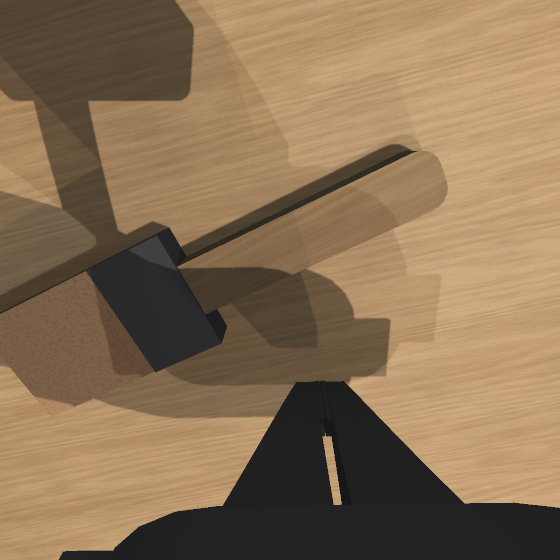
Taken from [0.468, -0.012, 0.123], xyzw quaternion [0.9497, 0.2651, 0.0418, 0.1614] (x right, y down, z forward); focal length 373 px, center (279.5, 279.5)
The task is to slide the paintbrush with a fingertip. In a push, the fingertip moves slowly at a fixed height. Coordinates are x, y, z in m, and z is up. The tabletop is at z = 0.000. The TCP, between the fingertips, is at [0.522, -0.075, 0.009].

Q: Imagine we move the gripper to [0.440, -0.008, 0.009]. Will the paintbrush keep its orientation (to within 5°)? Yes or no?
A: No

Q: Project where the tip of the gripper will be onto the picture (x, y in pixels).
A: [203, 77]
